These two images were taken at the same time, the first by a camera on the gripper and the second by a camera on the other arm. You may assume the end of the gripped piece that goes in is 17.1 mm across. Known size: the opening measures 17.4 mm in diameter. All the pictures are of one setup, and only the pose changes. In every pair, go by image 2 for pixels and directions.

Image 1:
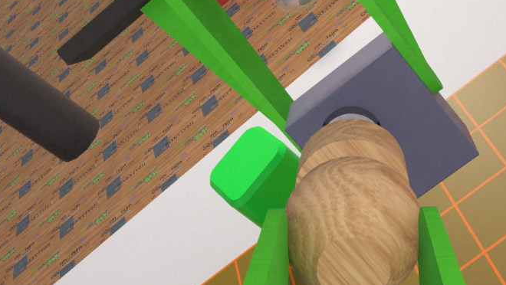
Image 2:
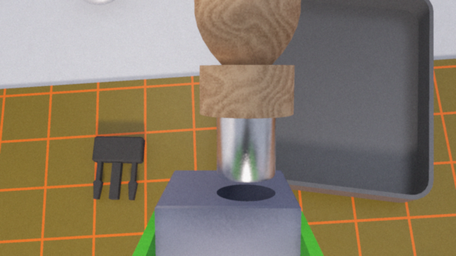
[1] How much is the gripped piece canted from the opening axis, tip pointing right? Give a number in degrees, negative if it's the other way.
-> 0
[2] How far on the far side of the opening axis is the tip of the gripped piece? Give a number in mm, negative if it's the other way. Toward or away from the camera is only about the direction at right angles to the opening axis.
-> 0

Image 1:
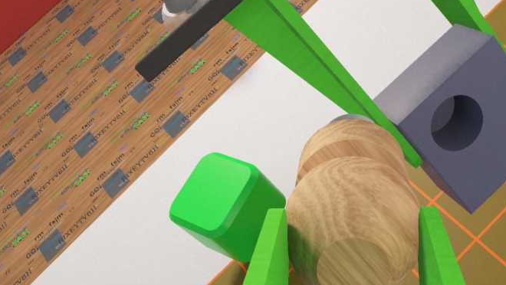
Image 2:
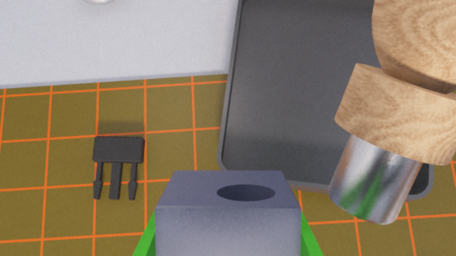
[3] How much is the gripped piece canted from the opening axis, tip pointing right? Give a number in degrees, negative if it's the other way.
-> -18
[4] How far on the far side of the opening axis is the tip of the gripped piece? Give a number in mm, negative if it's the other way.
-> -16
